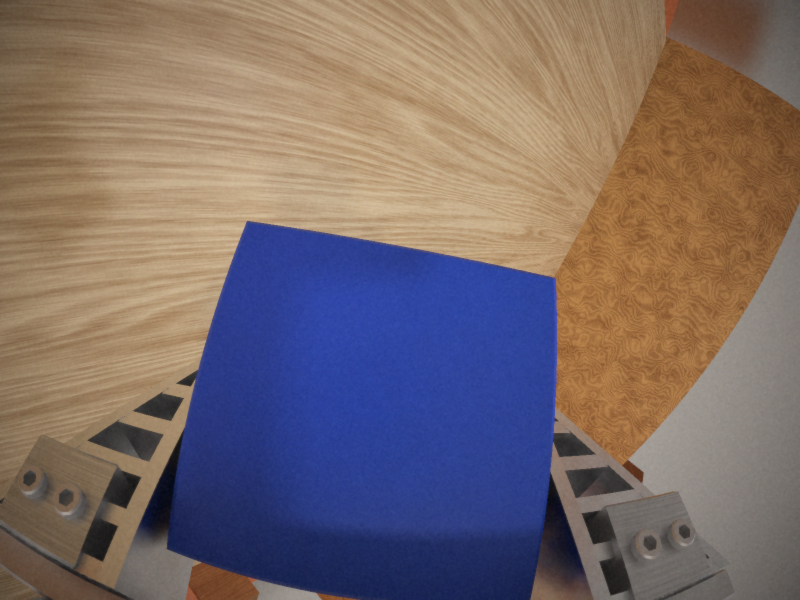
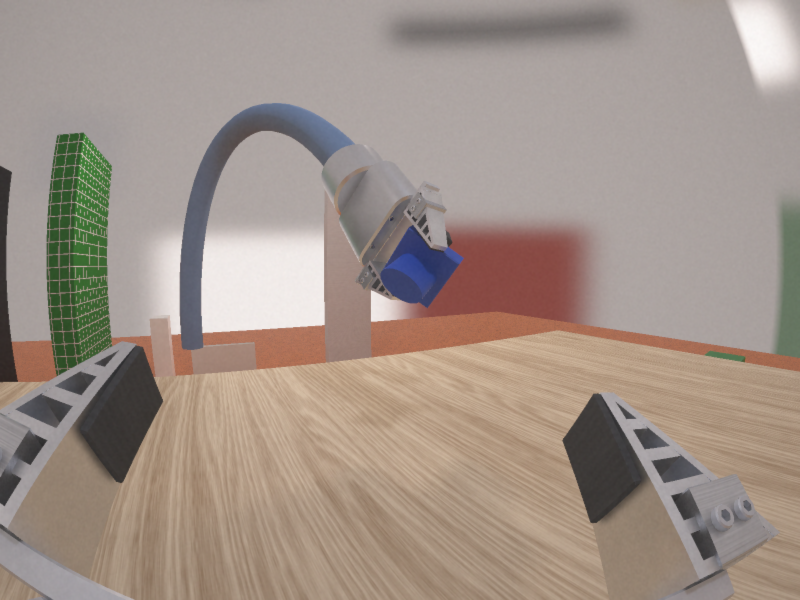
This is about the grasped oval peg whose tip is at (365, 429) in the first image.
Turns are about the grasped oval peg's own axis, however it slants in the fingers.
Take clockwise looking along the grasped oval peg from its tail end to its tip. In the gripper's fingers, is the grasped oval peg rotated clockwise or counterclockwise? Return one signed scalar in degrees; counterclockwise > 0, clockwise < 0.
-4.2
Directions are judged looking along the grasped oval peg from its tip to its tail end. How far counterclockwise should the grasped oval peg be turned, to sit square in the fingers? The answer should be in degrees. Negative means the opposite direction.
-4.2
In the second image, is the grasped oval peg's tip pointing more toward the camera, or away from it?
toward
